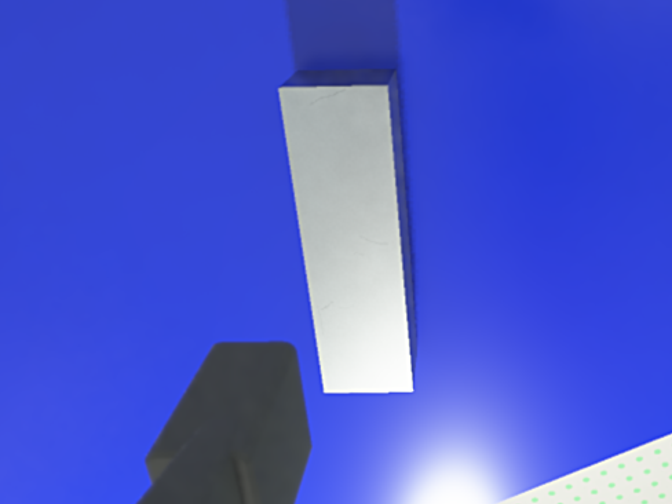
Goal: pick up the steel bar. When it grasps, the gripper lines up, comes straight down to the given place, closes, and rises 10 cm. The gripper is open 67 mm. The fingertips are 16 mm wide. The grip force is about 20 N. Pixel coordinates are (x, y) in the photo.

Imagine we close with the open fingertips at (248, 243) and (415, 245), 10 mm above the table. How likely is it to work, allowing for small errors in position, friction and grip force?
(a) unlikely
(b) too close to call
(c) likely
c
